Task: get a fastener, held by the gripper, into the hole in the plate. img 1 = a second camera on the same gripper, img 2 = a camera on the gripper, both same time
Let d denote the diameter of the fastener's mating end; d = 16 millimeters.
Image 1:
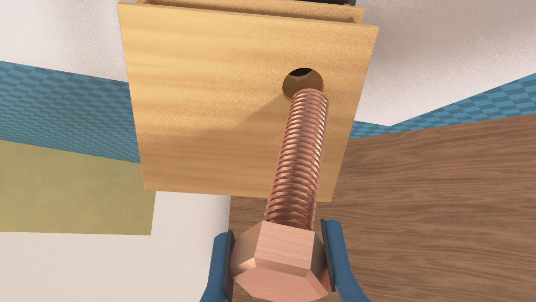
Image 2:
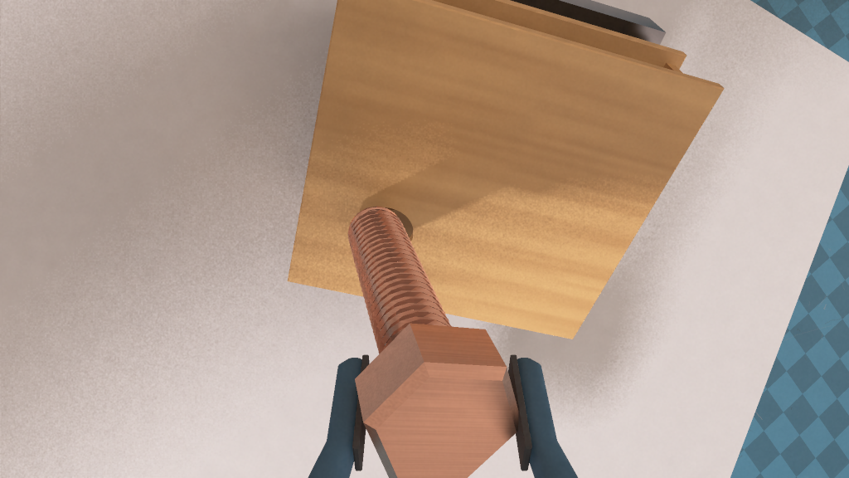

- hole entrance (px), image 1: [303, 87]
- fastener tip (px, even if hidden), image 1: [310, 102]
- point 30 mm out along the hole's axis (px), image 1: [309, 126]
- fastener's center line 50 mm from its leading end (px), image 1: [292, 201]
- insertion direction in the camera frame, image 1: [0.00, -0.60, 0.80]
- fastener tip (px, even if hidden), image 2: [375, 230]
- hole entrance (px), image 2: [384, 232]
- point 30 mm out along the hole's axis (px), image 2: [377, 300]
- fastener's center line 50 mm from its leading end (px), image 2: [412, 332]
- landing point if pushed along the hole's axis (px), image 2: [376, 219]
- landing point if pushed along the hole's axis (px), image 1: [309, 96]
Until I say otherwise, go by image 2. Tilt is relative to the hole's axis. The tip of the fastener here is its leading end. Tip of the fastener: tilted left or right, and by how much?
Left by 11.9°
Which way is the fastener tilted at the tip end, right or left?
Left
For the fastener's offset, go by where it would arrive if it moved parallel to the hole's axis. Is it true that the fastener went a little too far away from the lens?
No
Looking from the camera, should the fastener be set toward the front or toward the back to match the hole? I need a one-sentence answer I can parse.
It should be set toward the back.
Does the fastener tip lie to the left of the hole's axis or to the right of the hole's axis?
left
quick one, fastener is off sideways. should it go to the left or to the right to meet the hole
to the right
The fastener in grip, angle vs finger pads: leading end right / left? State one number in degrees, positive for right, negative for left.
-13.2
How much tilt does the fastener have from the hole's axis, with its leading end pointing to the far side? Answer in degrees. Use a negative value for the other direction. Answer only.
11.0
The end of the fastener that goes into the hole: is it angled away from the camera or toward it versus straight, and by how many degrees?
Away from the camera, 11.0°
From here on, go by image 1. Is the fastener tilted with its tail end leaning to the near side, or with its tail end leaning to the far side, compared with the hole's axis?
far side
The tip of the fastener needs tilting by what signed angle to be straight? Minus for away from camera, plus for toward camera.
-8.6°
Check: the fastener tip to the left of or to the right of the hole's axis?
right
